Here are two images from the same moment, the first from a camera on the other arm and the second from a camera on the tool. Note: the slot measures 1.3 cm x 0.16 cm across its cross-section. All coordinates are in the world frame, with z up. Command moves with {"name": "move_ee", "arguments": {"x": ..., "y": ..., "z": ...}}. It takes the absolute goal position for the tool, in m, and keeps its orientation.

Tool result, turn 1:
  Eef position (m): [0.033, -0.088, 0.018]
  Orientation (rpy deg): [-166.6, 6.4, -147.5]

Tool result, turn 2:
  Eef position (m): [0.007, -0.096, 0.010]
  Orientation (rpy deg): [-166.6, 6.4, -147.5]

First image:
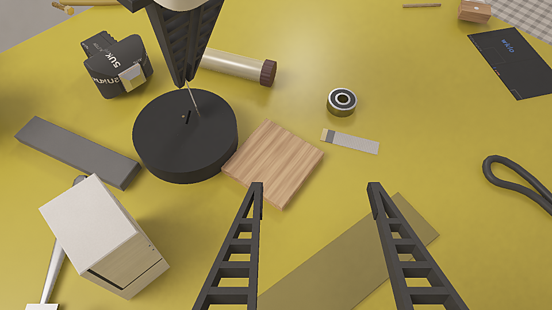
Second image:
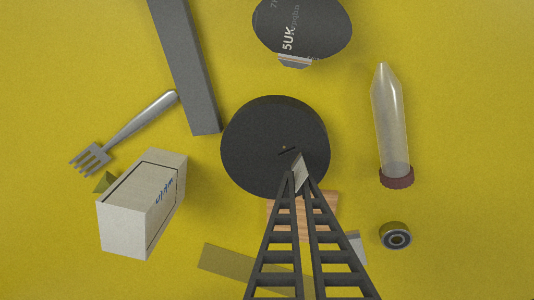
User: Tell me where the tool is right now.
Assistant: [0.007, -0.096, 0.010]
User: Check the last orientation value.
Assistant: [-166.6, 6.4, -147.5]
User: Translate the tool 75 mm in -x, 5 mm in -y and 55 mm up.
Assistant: {"name": "move_ee", "arguments": {"x": -0.068, "y": -0.101, "z": 0.065}}
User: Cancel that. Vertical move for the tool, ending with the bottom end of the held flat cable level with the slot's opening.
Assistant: {"name": "move_ee", "arguments": {"x": 0.007, "y": -0.096, "z": 0.008}}
